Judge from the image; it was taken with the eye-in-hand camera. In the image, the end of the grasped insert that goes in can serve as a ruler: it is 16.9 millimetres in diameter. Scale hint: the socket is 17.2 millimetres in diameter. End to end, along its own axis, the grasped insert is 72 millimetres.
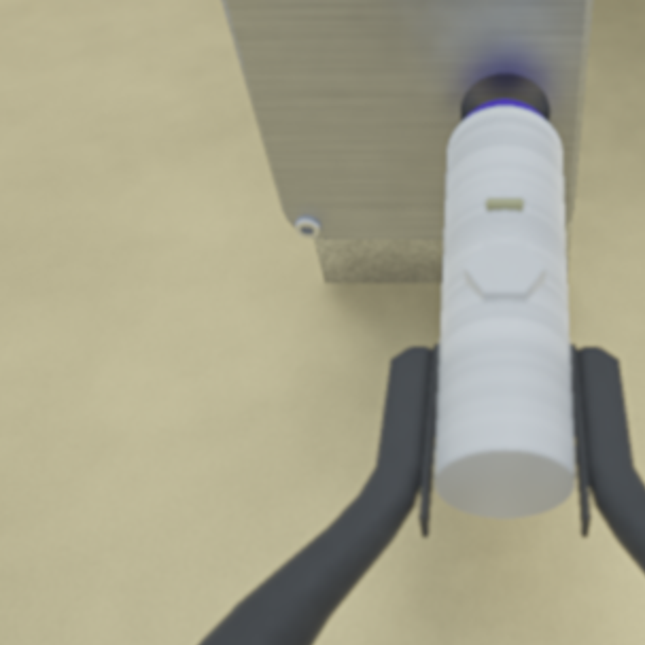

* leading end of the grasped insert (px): x=504, y=137
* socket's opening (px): x=505, y=113
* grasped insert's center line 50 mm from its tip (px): x=504, y=343
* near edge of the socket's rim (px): x=505, y=72
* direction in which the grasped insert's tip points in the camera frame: [0.00, -0.72, 0.69]
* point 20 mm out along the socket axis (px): x=505, y=178
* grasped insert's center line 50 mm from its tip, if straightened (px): x=504, y=342
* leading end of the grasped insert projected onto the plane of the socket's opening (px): x=504, y=124
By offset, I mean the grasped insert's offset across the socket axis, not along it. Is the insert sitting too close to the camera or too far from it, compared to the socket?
Too far
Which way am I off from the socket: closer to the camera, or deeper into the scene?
Deeper into the scene.
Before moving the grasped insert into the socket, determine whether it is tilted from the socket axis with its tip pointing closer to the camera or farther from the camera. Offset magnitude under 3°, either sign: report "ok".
ok
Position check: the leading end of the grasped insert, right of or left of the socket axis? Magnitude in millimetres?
left, 0.1 mm
